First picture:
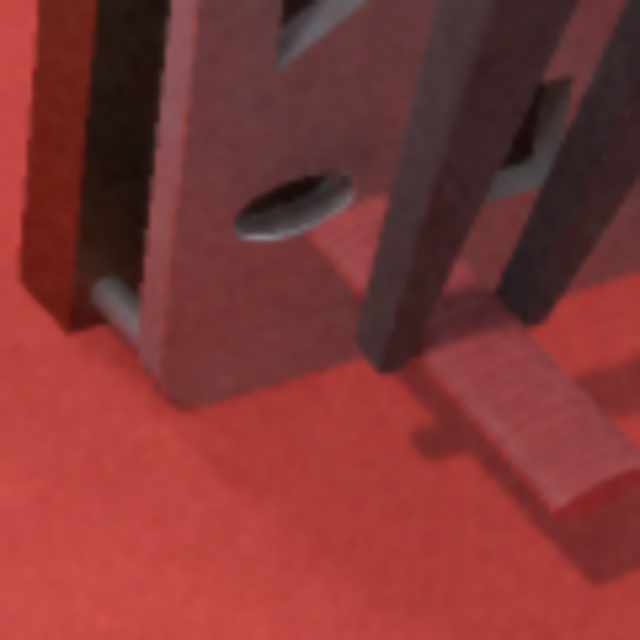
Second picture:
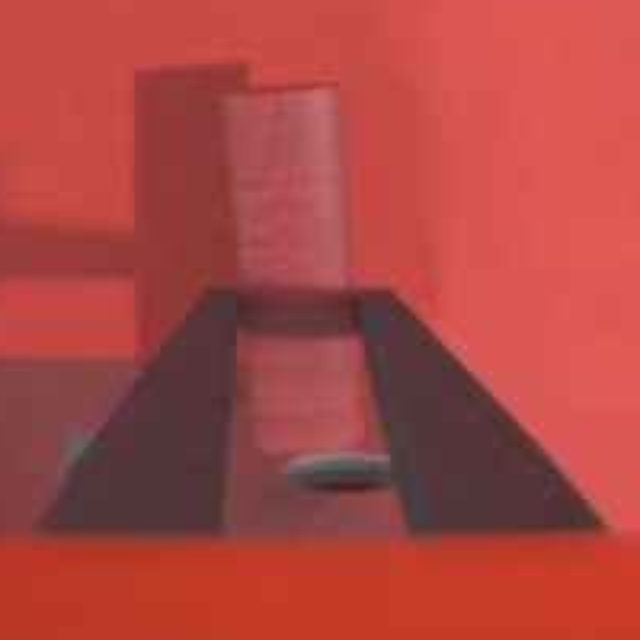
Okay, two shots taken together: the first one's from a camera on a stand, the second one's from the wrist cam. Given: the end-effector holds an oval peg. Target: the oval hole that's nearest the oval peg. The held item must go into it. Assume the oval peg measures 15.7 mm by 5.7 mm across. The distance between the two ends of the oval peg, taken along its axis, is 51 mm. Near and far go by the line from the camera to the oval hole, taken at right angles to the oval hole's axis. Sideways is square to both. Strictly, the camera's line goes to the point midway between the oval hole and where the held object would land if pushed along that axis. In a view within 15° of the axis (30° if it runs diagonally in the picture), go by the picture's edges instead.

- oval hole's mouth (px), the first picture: x=296, y=206
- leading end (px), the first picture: x=356, y=217
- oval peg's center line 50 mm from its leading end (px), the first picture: x=600, y=487
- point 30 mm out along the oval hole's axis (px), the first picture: x=429, y=335
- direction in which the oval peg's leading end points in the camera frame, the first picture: [-0.52, -0.69, 0.50]
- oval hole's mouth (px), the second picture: x=346, y=472
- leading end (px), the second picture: x=309, y=444
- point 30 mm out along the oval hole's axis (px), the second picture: x=355, y=297
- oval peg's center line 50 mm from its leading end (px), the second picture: x=281, y=95
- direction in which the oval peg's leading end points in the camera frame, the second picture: [0.08, 0.92, 0.37]
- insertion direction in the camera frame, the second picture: [0.00, 0.84, 0.55]
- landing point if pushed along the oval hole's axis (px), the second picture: x=308, y=472
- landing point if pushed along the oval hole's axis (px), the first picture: x=332, y=195

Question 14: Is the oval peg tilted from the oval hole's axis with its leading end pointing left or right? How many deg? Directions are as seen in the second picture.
right, 6°

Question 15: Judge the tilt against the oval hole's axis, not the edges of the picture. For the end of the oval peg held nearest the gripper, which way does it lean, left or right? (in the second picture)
left

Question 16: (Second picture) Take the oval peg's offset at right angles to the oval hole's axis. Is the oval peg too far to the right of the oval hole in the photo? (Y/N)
N

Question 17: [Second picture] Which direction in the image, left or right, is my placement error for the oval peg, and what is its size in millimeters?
Left, 6 mm

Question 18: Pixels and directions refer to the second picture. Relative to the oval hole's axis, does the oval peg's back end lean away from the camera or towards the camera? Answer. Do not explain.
away

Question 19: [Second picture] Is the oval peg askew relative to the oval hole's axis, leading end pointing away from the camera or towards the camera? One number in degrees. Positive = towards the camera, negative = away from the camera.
11

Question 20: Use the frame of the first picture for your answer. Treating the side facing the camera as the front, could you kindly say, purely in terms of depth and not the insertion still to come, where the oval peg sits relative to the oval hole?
Behind it

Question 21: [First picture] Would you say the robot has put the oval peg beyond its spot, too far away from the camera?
Yes
